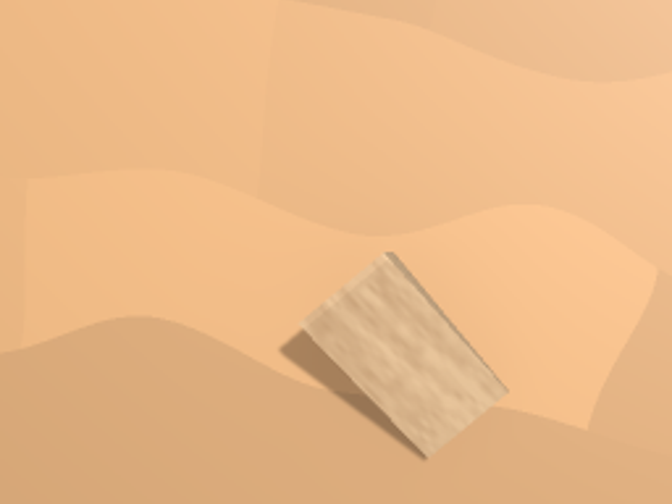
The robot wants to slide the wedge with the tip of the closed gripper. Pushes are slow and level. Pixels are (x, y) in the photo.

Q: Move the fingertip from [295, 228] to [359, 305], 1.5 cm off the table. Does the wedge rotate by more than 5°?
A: No
